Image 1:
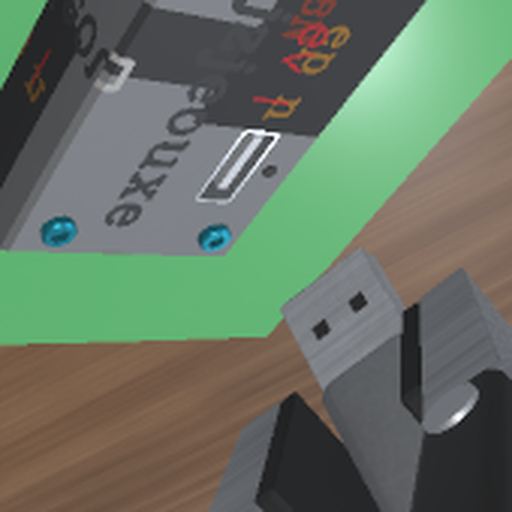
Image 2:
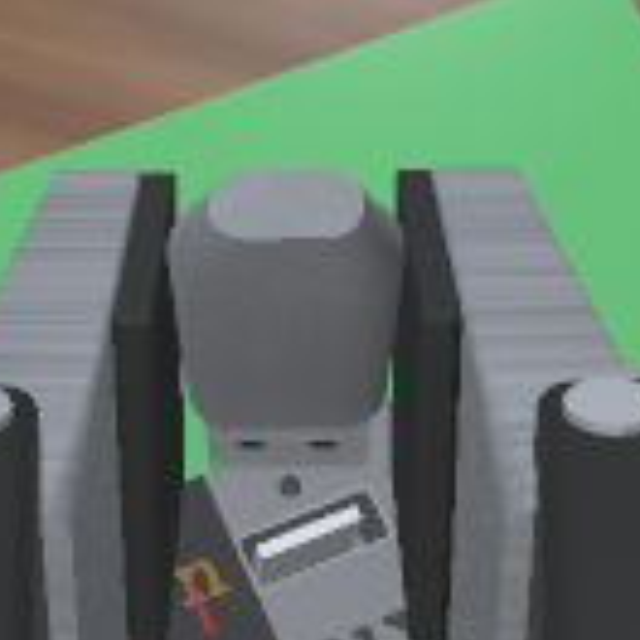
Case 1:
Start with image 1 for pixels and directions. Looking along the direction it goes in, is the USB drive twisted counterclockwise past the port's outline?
No.
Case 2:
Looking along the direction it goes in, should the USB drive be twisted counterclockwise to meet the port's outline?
Yes.
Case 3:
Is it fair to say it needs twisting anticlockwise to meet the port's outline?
Yes
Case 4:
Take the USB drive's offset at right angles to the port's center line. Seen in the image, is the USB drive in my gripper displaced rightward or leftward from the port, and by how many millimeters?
Rightward, 3.5 mm
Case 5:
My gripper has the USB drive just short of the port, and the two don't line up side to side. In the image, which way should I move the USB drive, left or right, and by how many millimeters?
Left, 3.5 mm
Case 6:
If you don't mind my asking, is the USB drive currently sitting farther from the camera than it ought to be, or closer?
farther
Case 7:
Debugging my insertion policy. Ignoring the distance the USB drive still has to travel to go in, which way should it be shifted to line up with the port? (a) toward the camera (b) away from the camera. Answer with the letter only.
a
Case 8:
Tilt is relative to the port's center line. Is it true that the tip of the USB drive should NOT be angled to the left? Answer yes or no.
yes
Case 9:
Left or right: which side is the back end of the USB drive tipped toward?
Right
